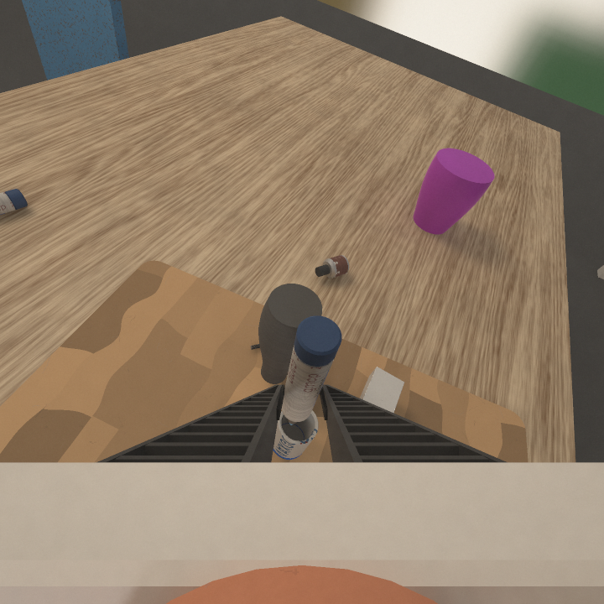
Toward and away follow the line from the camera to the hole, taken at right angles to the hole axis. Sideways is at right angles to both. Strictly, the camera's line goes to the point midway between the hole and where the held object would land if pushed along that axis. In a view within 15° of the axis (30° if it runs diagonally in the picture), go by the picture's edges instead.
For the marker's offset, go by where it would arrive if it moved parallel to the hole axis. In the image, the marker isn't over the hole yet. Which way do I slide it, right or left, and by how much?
Right, 3.9 mm

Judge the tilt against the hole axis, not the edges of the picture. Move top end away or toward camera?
away

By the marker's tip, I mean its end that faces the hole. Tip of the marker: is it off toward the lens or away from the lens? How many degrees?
Away from the lens, 5°

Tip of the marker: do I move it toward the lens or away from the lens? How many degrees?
Toward the lens, 5°

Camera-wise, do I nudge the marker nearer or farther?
farther

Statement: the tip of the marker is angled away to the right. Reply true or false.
true

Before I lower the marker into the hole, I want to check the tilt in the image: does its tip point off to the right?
Yes

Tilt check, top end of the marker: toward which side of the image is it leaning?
Left
